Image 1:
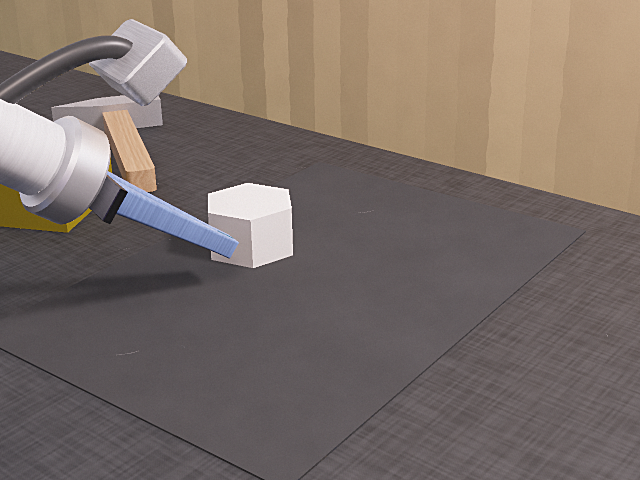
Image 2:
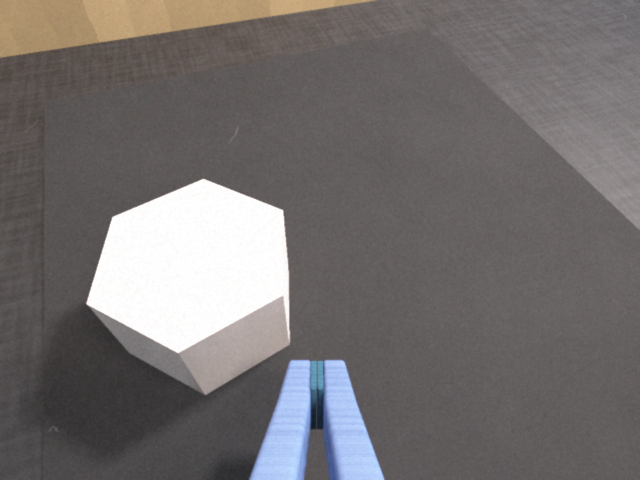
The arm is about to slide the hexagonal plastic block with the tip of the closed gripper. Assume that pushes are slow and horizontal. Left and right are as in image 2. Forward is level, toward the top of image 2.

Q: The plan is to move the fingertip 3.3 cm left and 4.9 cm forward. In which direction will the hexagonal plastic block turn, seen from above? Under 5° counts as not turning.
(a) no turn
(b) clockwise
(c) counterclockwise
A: c

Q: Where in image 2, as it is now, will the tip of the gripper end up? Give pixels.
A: [228, 251]

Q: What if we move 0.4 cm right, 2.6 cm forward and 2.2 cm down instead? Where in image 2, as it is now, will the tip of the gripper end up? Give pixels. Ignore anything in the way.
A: [327, 332]

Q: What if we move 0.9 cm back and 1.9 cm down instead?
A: [316, 426]
